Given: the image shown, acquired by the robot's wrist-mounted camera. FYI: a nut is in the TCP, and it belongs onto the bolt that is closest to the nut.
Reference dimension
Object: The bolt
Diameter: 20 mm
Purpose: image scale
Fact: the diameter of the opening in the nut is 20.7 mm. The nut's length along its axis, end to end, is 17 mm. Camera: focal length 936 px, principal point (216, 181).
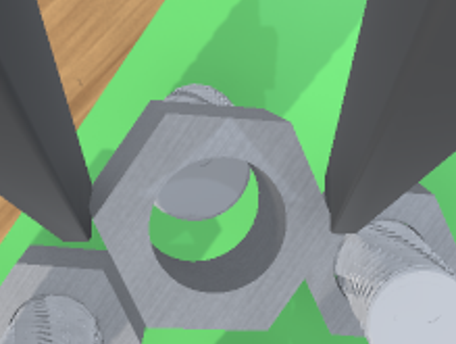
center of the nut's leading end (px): (197, 200)
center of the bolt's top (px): (194, 165)
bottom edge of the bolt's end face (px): (194, 218)
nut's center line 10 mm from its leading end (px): (209, 214)
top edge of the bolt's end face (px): (193, 111)
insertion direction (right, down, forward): [-0.01, -0.17, 0.98]

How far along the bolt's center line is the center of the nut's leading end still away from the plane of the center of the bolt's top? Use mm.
Hard to tell when looking along the axis: probably 0 to 16 mm. A side view would help.
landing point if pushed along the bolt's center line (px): (197, 196)

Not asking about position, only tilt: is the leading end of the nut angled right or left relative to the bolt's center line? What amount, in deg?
11° left

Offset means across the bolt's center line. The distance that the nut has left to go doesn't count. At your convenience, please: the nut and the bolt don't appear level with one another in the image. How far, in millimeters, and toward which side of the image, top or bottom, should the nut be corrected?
Toward the top, 5.3 mm
